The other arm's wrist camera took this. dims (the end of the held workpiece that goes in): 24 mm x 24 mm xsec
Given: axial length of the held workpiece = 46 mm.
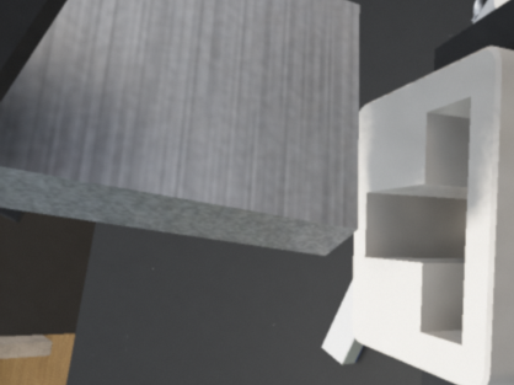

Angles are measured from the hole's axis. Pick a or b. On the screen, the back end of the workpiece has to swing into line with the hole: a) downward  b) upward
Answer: a

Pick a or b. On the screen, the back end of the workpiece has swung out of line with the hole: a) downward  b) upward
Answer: b

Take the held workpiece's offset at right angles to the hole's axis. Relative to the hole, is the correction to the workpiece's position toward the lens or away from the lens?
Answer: Toward the lens

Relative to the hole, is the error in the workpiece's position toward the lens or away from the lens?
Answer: Away from the lens

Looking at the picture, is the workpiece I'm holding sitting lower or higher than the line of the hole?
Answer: higher

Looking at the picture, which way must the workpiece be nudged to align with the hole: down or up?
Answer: Down
